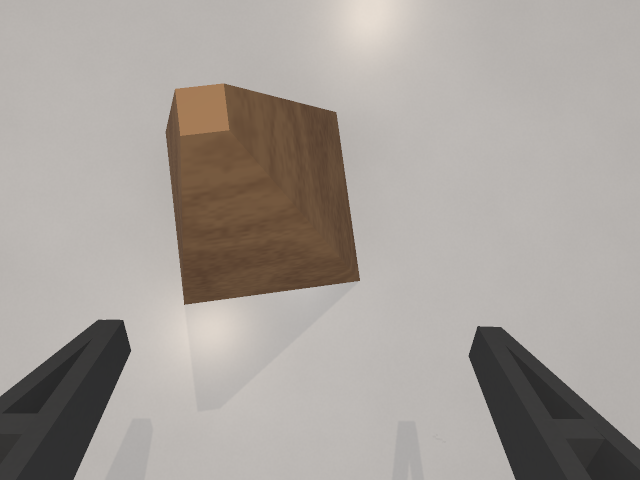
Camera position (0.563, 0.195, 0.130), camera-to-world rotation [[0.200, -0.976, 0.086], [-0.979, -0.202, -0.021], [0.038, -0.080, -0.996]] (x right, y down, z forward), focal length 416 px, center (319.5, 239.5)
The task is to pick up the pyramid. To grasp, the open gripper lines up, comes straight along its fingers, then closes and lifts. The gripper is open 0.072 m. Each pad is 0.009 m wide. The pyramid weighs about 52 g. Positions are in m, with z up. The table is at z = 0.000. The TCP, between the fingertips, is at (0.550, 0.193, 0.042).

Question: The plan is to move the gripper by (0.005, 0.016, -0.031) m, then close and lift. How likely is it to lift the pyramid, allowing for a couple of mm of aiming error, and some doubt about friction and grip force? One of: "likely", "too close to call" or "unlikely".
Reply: unlikely
